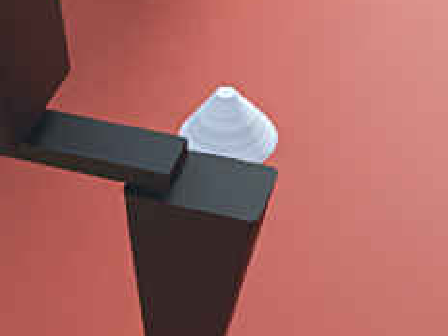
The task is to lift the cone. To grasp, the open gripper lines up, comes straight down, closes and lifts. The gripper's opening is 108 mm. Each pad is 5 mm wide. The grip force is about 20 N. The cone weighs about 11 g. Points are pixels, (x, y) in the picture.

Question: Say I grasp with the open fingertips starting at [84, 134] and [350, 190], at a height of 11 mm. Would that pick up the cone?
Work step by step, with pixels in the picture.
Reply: Way in: clear.
Between the pads: nothing. They close 11 mm to the side of it.
Answer: No
